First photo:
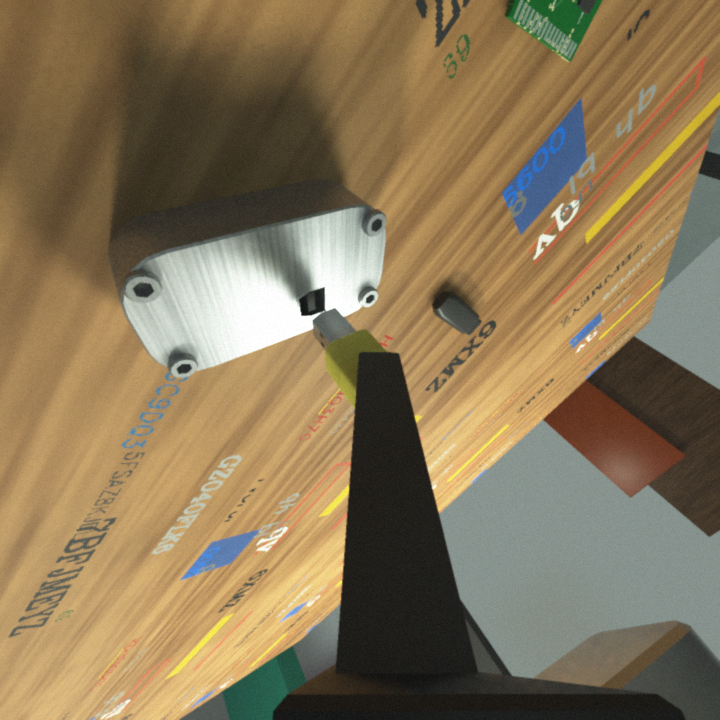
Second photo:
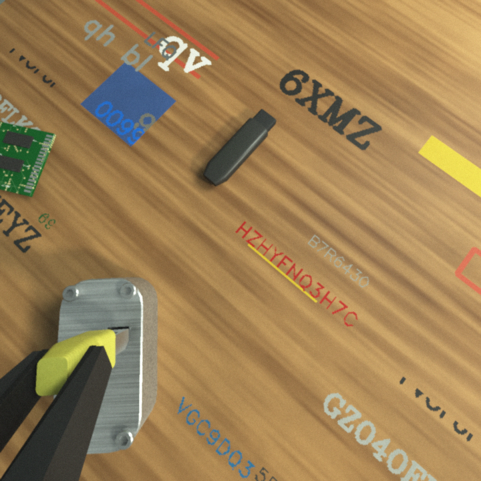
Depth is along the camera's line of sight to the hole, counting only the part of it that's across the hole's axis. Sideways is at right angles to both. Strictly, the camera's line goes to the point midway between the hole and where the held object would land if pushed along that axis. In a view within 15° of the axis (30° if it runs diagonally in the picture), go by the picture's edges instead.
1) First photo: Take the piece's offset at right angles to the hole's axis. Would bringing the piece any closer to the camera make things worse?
No

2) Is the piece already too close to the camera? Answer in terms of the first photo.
No

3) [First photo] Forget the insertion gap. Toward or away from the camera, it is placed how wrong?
Too far away from the camera
